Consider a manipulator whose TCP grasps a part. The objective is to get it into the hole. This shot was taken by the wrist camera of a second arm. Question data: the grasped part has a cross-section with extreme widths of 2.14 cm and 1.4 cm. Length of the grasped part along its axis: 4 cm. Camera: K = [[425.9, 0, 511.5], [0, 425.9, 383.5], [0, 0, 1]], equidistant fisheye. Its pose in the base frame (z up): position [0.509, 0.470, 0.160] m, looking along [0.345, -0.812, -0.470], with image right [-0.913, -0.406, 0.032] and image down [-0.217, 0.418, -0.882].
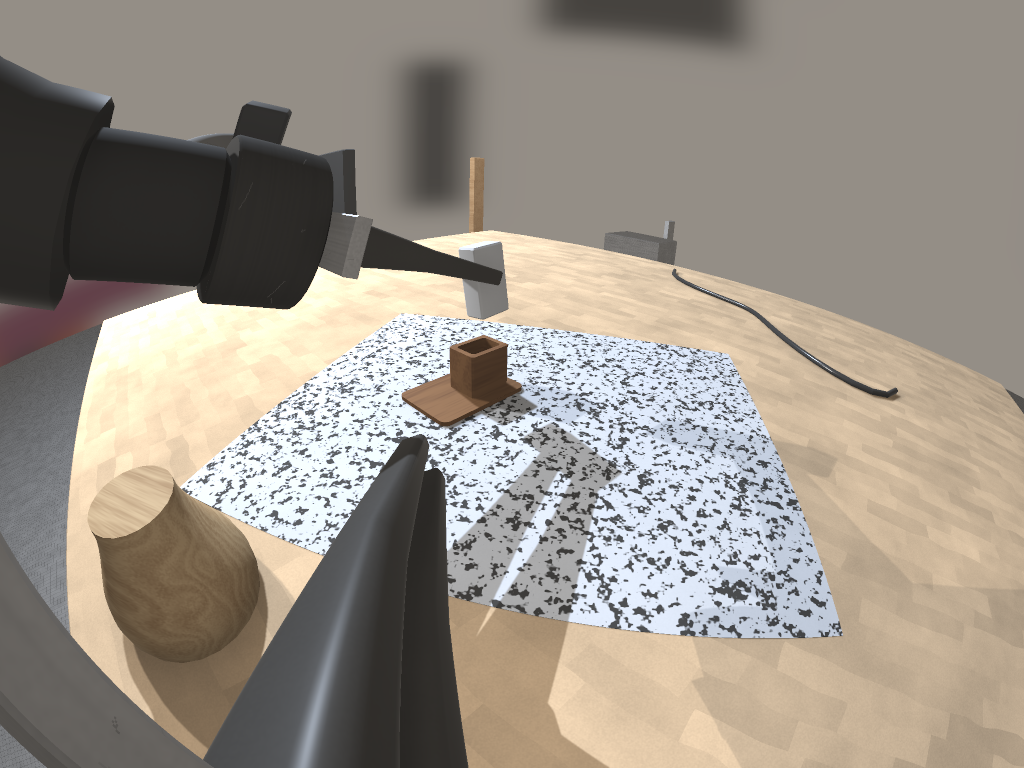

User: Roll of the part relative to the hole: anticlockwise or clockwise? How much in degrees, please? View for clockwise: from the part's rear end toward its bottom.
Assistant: 0 degrees
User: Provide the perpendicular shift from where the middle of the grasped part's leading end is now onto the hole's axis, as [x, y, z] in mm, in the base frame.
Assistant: [8.3, -3.9, 0.0]
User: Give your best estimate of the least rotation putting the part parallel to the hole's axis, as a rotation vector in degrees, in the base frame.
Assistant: [3, -7, 0]
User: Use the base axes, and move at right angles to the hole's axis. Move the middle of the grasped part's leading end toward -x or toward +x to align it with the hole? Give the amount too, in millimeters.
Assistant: +x, 8.3 mm
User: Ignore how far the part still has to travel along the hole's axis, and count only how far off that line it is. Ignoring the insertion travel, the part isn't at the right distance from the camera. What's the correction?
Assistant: Move it farther from the camera.
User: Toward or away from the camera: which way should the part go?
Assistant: Away from the camera
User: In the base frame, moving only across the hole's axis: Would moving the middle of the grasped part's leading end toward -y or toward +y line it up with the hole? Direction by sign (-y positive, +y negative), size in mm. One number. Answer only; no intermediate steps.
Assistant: 3.9
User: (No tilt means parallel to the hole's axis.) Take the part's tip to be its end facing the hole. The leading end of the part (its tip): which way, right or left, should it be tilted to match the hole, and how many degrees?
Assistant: Left, 7°
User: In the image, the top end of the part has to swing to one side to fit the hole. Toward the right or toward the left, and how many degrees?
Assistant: Toward the right, 7°
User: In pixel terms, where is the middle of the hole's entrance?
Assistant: (478, 345)
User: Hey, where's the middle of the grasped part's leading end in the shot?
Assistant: (488, 313)
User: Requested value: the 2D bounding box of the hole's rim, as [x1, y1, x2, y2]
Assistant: [455, 337, 501, 354]
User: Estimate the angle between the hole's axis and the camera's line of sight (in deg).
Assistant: 67 degrees
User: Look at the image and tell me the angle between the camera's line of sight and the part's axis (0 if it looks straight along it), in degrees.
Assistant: 72 degrees
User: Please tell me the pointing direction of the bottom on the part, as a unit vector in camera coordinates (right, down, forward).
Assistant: [0.09, 0.88, 0.46]
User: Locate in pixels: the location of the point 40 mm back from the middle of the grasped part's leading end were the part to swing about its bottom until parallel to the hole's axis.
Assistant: (489, 244)
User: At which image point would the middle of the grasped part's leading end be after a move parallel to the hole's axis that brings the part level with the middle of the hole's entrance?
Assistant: (487, 350)
